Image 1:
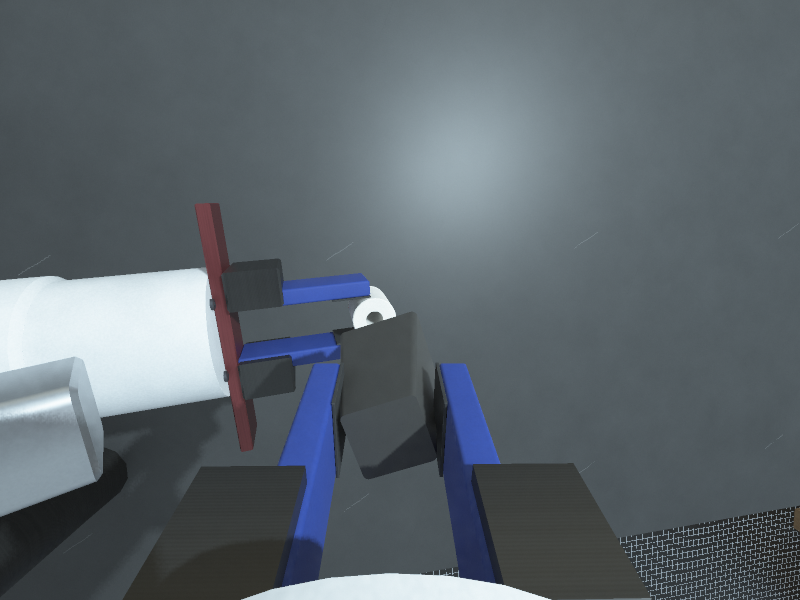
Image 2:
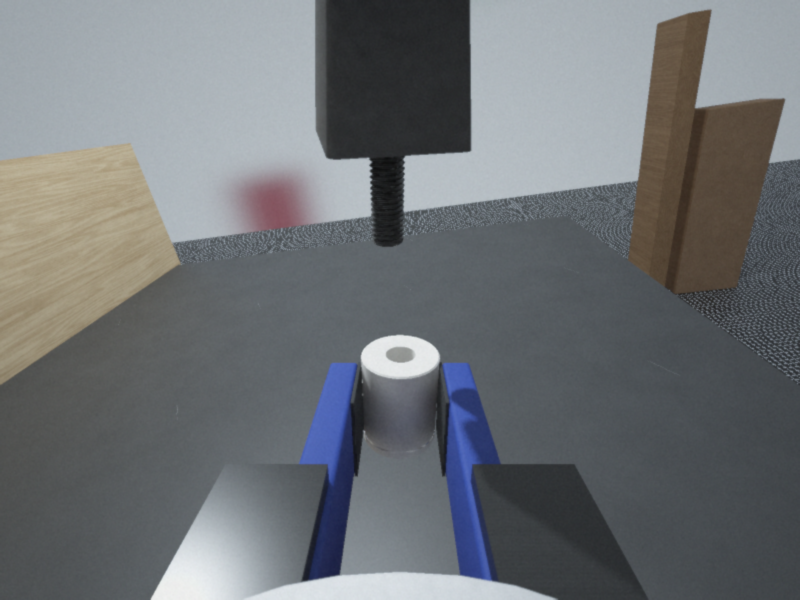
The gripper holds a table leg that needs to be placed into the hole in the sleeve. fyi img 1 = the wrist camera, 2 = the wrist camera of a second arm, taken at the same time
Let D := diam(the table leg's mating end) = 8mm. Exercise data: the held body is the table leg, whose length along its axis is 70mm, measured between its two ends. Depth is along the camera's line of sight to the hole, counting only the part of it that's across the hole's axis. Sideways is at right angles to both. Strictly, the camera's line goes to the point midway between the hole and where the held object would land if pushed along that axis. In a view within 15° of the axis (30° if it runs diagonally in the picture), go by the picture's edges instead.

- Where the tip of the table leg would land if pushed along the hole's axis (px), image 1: (378, 312)
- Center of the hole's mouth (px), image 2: (400, 354)
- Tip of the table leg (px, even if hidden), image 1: (389, 334)
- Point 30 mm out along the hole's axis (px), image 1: (384, 341)
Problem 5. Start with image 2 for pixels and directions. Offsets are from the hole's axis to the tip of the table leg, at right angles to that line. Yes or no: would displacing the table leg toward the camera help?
Yes
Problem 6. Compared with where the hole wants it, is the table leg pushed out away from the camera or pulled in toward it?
Pushed out
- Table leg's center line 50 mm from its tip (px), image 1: (389, 395)
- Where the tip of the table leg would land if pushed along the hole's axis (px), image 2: (387, 350)
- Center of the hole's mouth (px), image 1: (374, 319)
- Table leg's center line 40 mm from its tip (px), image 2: (386, 46)
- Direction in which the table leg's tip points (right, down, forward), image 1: [-0.02, -0.27, 0.96]
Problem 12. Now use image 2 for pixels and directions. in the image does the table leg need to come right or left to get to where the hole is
right
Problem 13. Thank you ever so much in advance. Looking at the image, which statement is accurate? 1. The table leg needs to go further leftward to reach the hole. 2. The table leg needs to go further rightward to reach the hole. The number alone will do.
2
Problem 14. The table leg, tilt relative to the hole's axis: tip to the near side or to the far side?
Far side
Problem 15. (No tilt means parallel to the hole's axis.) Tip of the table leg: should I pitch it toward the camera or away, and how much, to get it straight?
Toward, 10°
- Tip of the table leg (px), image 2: (387, 240)
